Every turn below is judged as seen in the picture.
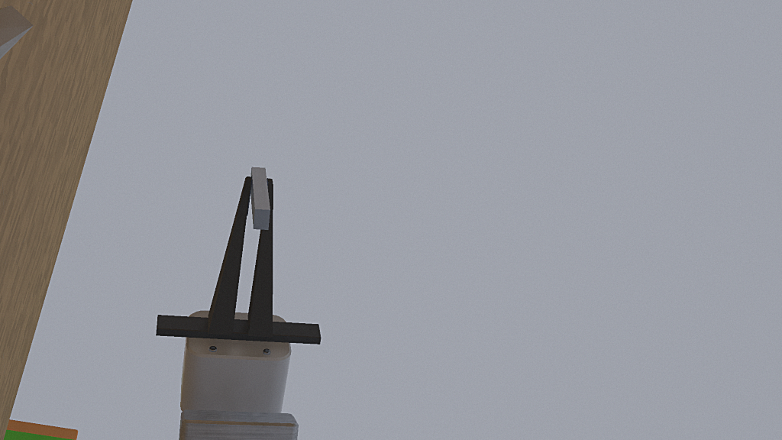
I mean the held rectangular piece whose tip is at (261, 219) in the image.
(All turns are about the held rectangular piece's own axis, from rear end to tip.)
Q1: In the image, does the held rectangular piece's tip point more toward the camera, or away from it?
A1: Toward

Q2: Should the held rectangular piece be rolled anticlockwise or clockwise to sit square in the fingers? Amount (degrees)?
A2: 2° clockwise
